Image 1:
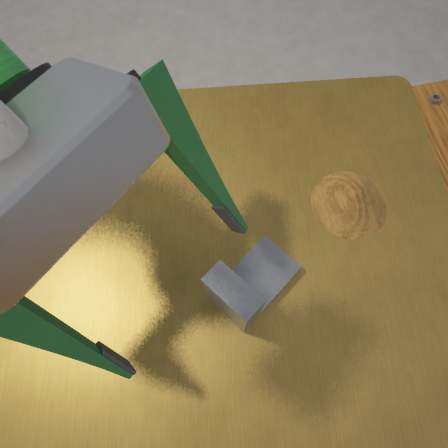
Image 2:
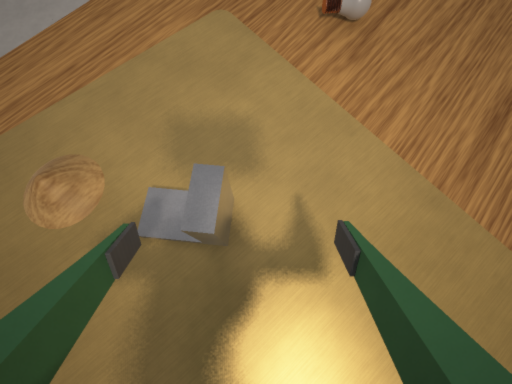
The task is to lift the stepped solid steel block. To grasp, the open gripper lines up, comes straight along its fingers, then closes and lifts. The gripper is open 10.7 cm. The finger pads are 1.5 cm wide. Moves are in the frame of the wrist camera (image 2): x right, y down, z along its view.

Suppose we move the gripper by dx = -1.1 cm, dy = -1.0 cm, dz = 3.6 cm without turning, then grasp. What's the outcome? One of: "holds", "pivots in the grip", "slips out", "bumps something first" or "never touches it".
holds
